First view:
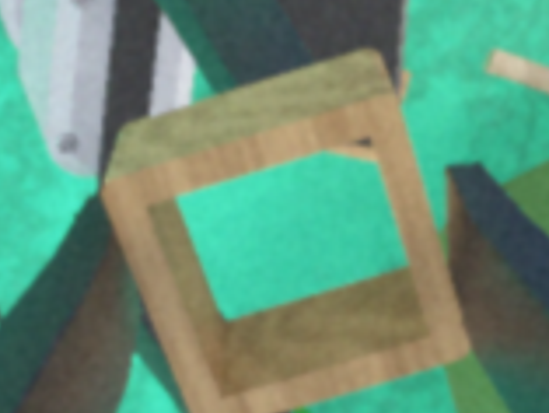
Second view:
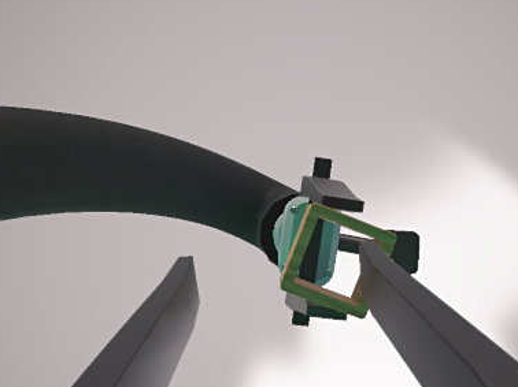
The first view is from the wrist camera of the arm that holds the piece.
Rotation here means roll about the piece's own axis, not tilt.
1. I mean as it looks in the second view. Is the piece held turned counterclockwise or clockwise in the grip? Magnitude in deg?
clockwise, 13 degrees
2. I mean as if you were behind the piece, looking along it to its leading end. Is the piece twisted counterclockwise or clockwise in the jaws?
counterclockwise
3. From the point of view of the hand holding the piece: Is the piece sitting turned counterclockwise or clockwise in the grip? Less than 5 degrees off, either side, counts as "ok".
counterclockwise
